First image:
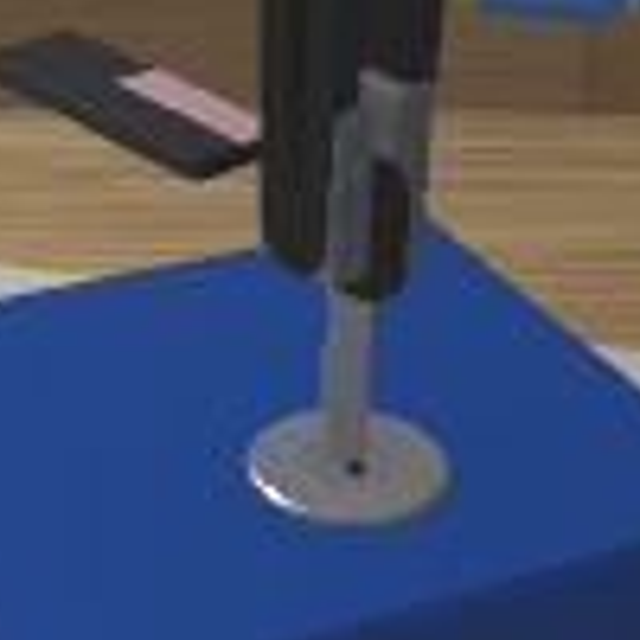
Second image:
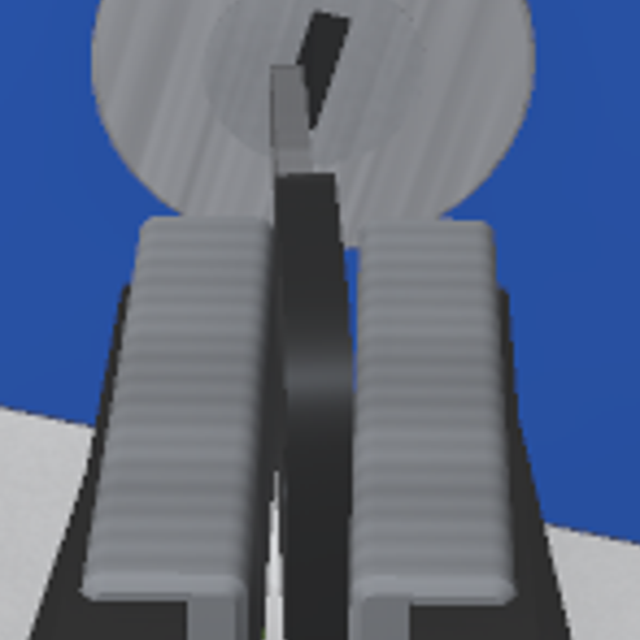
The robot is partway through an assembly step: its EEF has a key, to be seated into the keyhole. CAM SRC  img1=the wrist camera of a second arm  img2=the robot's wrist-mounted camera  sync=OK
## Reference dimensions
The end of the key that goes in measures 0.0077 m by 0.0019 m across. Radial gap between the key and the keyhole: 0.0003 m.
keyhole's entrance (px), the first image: (347, 459)
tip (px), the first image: (341, 464)
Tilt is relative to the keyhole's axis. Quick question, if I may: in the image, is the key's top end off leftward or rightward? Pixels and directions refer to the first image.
It is off 2° leftward.
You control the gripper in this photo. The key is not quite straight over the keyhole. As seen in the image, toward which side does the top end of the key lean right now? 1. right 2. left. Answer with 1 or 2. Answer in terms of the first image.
2
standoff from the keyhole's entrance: 0.3 mm
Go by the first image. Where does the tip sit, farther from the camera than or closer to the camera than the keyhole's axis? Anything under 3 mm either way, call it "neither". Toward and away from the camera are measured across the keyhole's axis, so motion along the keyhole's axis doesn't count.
neither
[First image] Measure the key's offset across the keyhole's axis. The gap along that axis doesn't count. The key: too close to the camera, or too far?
Too close
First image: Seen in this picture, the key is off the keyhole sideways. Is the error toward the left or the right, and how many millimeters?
Toward the left, 0.8 mm
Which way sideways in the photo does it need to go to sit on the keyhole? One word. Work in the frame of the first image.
right
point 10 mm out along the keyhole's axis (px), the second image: (314, 160)
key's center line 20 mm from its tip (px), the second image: (298, 247)
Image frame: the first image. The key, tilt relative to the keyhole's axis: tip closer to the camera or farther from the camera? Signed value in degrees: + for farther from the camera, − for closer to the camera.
-5
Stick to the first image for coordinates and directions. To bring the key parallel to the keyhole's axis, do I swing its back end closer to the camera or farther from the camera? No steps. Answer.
closer
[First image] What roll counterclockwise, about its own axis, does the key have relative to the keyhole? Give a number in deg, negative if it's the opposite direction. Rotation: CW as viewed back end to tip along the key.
+16
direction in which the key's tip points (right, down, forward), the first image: [-0.01, 0.91, 0.42]
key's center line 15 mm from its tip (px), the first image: (343, 363)
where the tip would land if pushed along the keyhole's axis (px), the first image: (341, 466)
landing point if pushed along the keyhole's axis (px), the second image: (285, 79)
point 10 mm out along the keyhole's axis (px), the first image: (351, 396)
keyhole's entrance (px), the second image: (314, 70)
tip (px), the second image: (285, 81)
